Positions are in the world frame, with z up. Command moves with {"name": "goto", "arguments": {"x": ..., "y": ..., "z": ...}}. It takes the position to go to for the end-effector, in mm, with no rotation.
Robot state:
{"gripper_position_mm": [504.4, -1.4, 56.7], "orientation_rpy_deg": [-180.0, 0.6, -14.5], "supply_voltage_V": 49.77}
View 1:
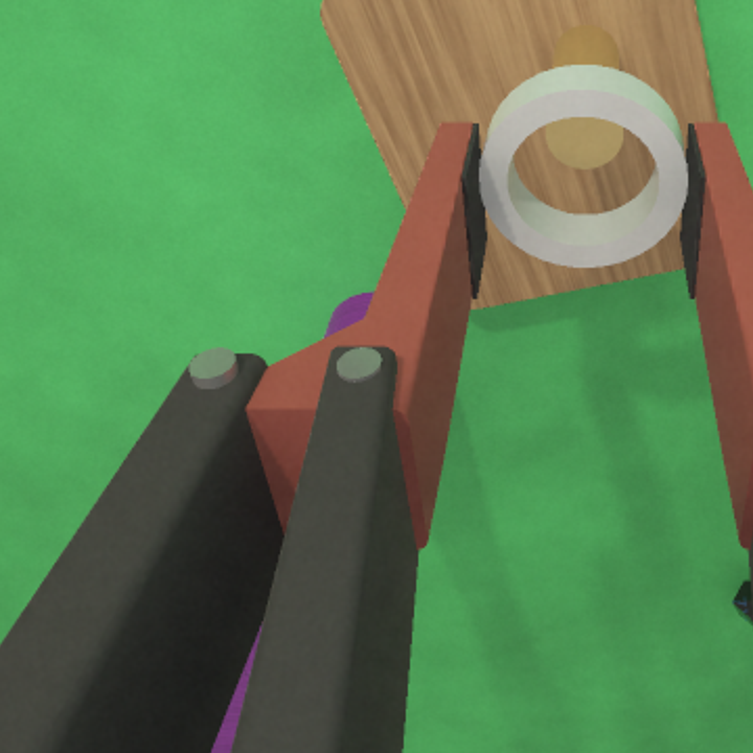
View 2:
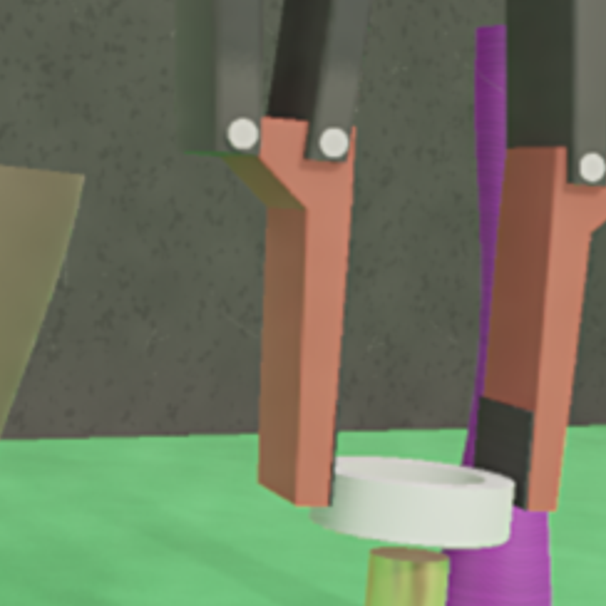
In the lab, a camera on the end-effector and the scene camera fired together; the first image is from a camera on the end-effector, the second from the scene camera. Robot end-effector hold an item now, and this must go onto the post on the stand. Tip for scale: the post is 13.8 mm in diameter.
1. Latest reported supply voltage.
49.77 V
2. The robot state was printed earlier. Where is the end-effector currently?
[504.4, -1.4, 56.7]
